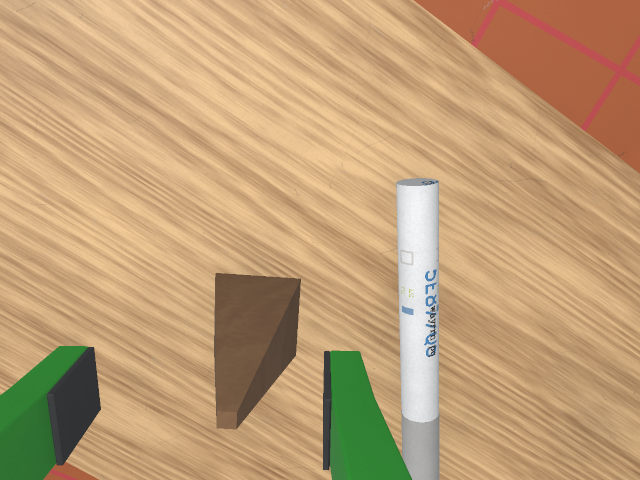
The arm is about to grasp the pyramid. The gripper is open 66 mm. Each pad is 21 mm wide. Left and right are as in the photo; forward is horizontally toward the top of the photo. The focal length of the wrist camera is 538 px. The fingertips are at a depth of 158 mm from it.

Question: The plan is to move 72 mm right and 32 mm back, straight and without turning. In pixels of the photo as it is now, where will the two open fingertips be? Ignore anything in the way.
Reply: [341, 470] and [555, 473]

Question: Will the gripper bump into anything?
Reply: Yes.

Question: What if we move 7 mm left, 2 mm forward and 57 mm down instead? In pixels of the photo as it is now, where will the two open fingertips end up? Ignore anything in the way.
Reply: [138, 298] and [305, 301]

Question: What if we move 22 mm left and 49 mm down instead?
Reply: [92, 309] and [265, 312]
